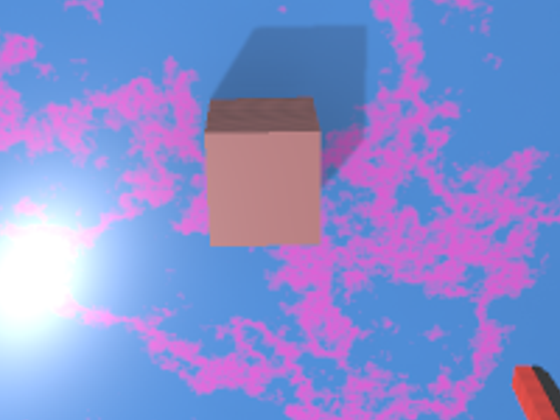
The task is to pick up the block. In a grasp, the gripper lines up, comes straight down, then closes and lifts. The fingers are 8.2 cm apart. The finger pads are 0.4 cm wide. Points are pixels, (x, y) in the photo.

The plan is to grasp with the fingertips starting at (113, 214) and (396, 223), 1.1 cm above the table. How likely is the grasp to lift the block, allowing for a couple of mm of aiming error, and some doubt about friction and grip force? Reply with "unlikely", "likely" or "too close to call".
too close to call
